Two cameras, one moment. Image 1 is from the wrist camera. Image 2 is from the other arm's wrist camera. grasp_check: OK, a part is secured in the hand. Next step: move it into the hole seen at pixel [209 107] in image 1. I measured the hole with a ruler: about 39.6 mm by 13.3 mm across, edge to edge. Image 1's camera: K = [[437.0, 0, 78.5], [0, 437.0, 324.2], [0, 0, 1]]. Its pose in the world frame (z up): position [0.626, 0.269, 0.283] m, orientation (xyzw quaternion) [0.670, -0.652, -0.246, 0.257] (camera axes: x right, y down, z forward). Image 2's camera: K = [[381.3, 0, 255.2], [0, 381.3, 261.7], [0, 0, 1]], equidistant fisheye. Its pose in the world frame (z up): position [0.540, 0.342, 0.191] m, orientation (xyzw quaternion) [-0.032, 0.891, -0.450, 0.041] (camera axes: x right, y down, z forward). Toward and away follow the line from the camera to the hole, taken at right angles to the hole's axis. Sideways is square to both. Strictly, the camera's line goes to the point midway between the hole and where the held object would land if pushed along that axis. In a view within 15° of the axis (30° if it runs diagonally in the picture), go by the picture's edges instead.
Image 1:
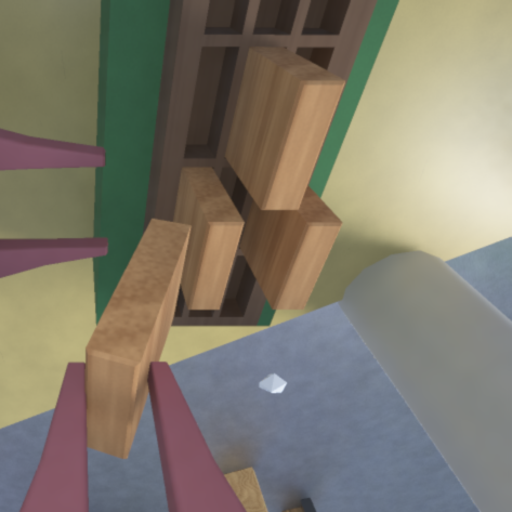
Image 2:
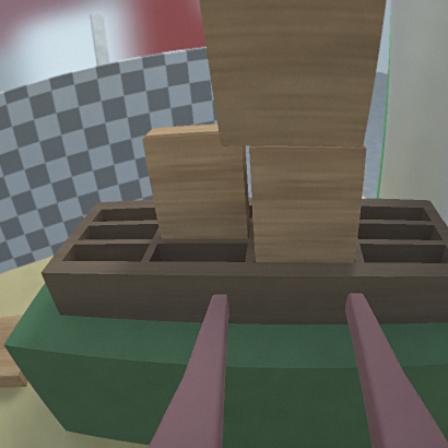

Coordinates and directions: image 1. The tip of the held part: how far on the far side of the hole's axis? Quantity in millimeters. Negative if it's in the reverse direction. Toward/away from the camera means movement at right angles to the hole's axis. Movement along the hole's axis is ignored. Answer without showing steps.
+21
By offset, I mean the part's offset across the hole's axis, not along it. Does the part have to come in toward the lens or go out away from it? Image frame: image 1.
in
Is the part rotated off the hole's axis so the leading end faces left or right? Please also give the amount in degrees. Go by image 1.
18° right
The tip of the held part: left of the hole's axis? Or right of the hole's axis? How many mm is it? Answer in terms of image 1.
37 mm left
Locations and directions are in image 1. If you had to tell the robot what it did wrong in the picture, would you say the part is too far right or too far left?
I'd say it's too far left.
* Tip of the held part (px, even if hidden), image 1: [163, 271]
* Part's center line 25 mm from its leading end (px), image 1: [146, 315]
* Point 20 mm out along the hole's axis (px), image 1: [222, 123]
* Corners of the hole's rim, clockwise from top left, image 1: [202, 46], [239, 46], [215, 158], [183, 158]
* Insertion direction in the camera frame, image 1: [-0.01, -0.66, 0.75]
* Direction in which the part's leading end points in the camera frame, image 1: [0.35, -0.63, 0.69]
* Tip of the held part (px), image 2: [291, 133]
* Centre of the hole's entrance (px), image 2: [198, 252]
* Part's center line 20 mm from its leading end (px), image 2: [292, 72]
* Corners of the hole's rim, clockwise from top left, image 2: [157, 243], [248, 243], [245, 262], [148, 261]
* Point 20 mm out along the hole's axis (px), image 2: [192, 209]
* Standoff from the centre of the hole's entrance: 55 mm
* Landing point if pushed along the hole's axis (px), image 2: [291, 285]
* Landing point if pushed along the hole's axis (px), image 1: [145, 198]
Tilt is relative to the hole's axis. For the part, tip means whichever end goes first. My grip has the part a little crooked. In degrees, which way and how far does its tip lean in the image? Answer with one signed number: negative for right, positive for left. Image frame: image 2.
-2°
